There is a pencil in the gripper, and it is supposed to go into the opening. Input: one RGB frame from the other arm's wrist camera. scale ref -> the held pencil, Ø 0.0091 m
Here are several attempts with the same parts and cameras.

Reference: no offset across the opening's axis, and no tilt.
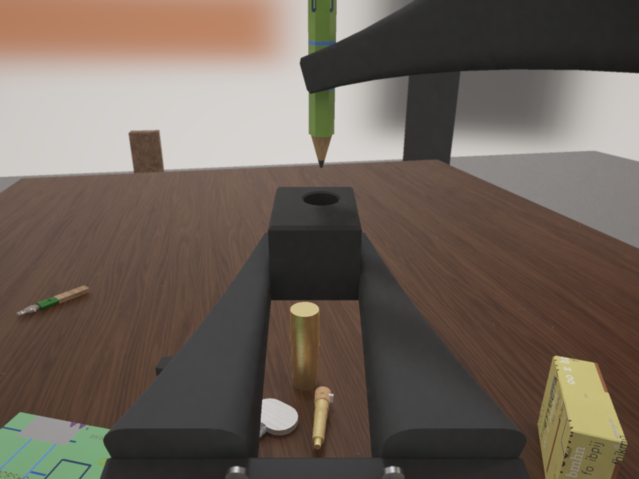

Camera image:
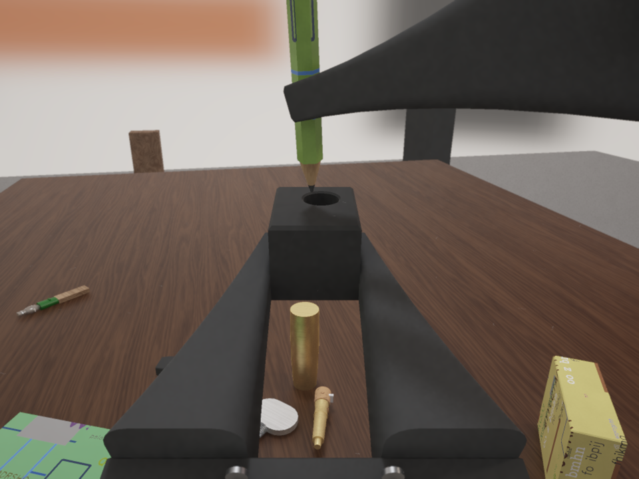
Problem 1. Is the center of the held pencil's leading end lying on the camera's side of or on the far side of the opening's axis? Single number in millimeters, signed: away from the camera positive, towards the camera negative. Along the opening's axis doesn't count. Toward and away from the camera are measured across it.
-5.4
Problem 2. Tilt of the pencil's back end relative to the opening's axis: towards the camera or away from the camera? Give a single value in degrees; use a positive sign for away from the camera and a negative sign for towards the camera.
-5
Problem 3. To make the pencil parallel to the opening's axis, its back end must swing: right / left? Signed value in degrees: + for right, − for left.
3
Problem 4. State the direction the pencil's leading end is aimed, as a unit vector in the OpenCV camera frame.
[0.04, 0.85, 0.52]

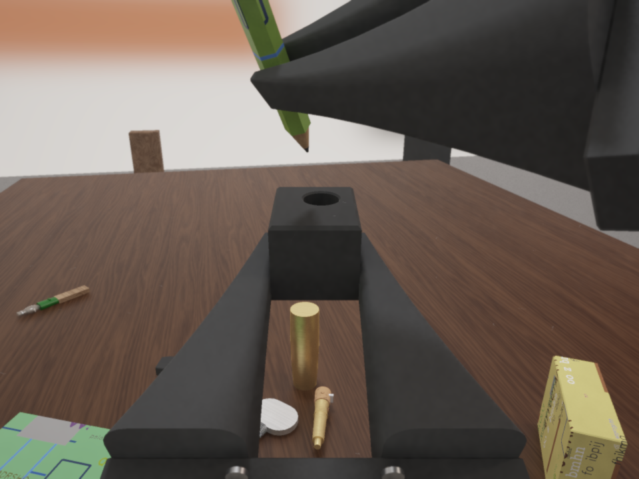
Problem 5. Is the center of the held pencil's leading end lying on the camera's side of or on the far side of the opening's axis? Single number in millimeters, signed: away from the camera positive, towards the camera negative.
-2.7
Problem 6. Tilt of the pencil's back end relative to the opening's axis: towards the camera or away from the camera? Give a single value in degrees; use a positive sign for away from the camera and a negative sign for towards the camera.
-30
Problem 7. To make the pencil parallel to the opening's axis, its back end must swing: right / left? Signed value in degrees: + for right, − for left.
14
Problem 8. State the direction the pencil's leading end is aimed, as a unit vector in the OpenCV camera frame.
[0.25, 0.53, 0.81]

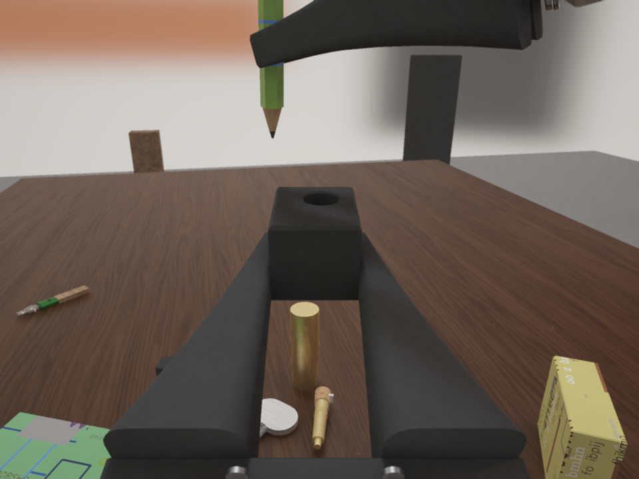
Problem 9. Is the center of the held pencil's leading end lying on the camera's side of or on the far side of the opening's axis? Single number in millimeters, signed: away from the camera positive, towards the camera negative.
20.8
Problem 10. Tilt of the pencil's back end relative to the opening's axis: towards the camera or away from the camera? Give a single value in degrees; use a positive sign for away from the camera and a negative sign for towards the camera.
0
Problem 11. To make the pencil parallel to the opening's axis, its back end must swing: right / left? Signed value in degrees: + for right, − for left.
-2
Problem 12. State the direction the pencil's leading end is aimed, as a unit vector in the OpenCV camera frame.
[-0.03, 0.89, 0.45]

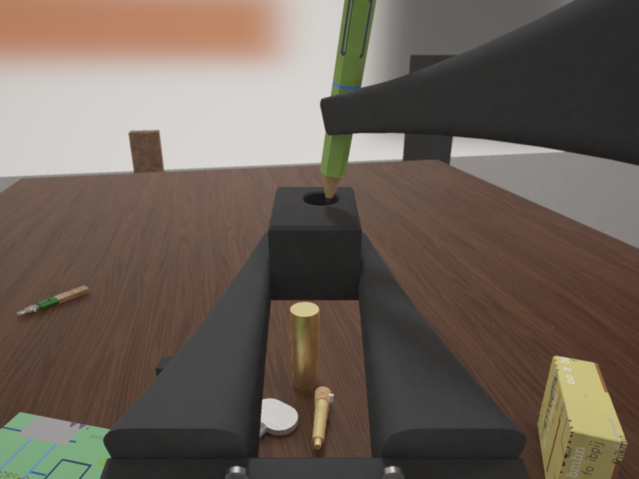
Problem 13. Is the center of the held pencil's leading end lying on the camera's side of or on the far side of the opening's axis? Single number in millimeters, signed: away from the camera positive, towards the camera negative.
-8.0
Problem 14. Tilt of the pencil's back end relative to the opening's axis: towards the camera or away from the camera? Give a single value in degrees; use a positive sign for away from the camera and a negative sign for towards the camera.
-4
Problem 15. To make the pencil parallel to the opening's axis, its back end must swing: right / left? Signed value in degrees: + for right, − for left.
-7
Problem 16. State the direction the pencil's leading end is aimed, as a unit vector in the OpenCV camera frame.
[-0.13, 0.85, 0.51]

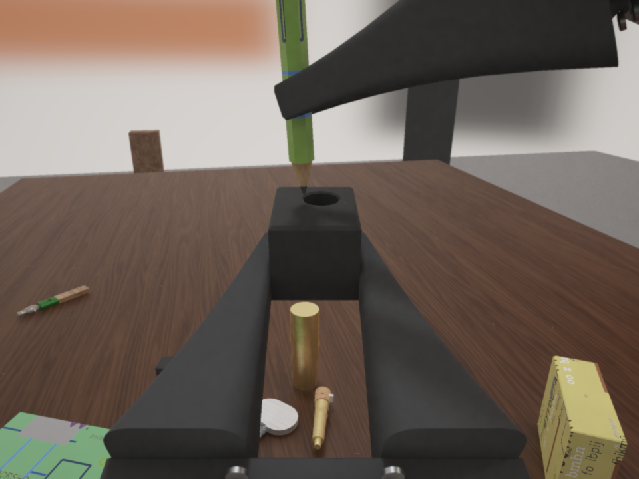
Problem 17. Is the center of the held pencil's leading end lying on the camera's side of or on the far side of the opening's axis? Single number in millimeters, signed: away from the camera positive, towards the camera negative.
-4.5
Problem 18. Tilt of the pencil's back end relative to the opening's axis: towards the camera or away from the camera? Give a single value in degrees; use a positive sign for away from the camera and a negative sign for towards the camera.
2
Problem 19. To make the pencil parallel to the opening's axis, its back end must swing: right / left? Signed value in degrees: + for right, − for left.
3
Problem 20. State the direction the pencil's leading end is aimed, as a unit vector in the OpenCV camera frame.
[0.06, 0.91, 0.41]

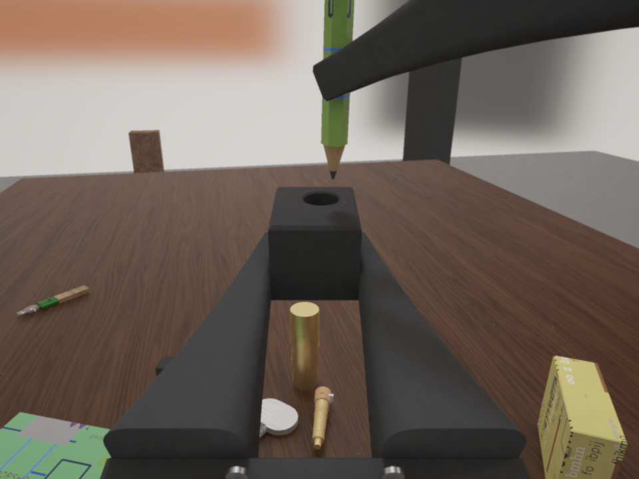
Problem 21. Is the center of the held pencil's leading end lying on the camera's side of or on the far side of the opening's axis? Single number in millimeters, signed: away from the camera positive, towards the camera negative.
-7.9
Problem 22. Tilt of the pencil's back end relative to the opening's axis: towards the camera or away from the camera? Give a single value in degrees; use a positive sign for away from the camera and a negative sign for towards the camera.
2
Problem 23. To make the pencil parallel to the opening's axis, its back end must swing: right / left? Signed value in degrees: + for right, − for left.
-1
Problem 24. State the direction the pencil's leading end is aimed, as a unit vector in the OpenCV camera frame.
[-0.02, 0.91, 0.41]

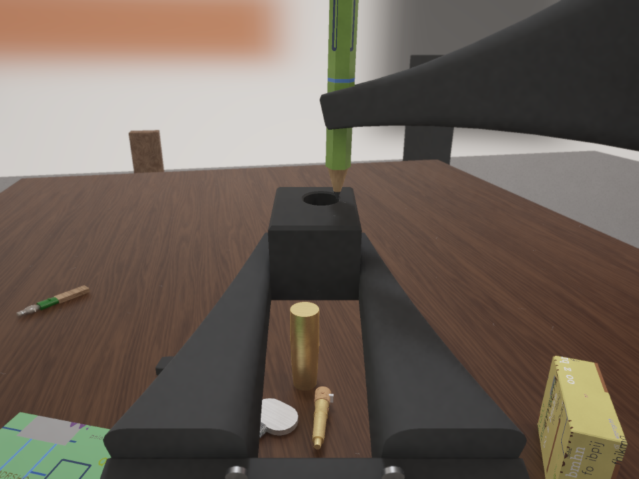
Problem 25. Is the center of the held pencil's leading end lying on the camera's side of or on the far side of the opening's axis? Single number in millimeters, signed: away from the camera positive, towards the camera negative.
-2.5
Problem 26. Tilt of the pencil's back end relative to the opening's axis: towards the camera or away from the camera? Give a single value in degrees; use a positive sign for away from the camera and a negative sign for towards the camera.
0
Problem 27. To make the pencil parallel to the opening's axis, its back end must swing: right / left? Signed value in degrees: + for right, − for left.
-1
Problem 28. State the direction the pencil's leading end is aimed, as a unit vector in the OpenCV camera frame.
[-0.01, 0.90, 0.44]
